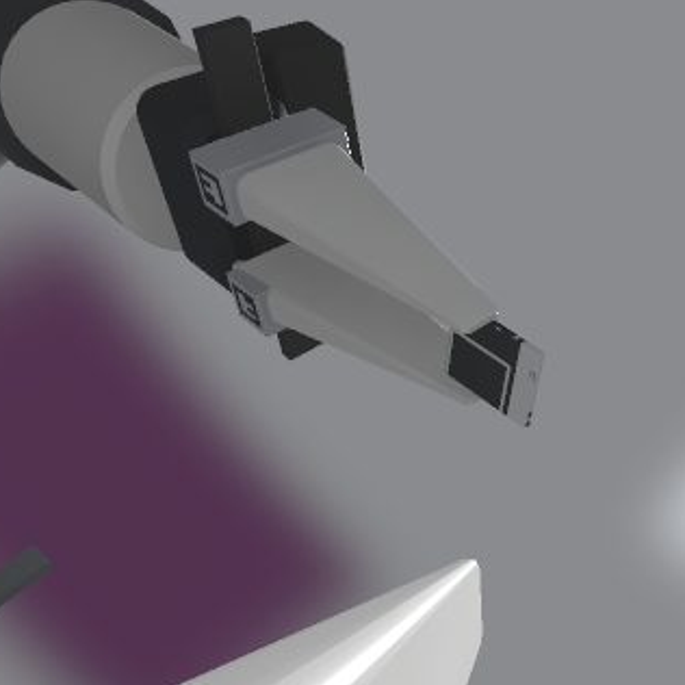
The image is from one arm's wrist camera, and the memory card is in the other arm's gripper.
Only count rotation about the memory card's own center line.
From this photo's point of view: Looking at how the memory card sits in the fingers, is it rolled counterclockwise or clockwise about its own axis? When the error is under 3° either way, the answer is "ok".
Clockwise
